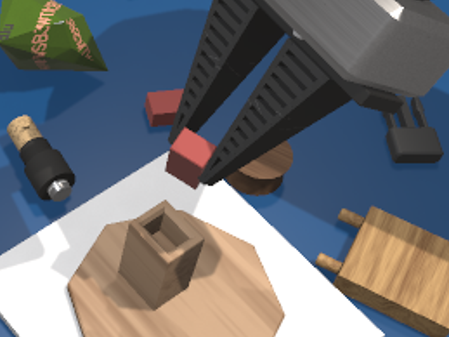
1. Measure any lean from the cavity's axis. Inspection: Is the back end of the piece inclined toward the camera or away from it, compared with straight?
The back end is inclined 18° toward the camera.
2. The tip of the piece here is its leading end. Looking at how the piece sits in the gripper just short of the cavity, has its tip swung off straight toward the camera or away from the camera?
Its tip has swung 18° away from the camera.
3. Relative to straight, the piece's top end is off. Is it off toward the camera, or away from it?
toward
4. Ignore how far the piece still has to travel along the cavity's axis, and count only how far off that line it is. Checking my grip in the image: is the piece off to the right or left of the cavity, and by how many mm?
Right, 1 mm
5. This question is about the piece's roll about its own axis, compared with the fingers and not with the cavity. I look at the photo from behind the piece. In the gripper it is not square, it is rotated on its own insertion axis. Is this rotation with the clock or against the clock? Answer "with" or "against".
against
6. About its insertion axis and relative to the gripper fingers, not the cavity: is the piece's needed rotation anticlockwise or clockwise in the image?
clockwise
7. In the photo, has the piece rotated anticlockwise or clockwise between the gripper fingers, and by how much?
It has rotated 26° anticlockwise between the fingers.
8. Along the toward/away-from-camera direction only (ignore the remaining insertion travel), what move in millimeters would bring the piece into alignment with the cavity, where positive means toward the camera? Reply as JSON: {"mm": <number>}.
{"mm": 12}
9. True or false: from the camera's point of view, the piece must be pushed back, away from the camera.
False
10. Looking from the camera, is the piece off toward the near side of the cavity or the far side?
Far side
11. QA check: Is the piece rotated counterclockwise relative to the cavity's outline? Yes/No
Yes
